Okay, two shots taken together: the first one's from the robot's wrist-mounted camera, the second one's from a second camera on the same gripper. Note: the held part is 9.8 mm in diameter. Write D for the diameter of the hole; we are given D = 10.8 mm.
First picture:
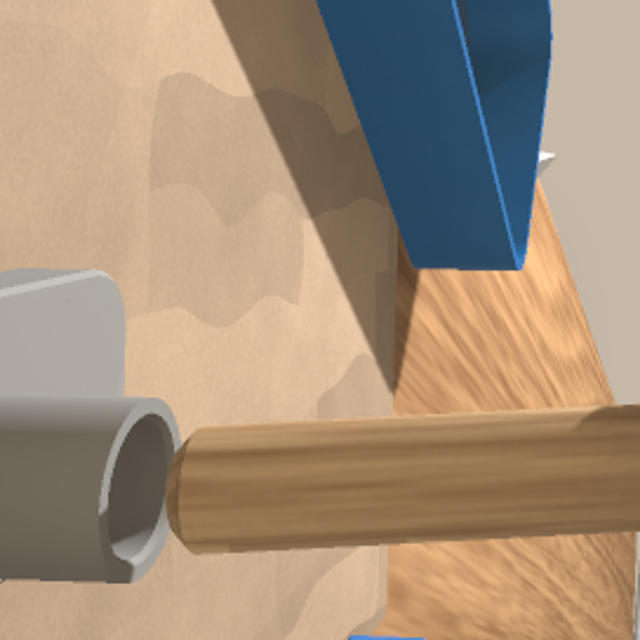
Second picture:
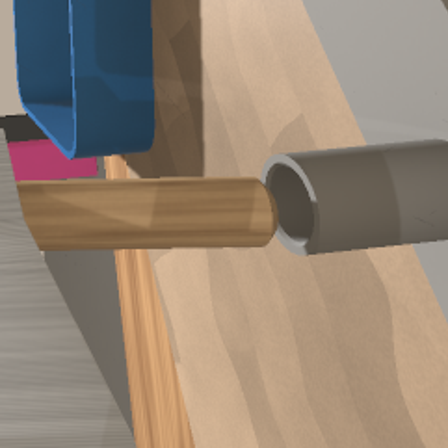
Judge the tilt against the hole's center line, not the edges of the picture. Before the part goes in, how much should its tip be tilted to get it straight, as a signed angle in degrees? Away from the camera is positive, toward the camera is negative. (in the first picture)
+4°

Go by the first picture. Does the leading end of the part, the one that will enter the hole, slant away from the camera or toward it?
toward

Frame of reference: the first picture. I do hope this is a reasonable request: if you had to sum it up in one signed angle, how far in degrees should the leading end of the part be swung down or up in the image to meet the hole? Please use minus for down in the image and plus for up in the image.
+4°

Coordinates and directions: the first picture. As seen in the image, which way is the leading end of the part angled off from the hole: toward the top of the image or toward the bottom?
bottom

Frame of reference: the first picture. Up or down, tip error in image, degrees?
Down 4°

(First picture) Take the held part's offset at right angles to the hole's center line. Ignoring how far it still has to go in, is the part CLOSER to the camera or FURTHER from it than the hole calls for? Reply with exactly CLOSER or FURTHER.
CLOSER

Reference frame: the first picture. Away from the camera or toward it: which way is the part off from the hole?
toward
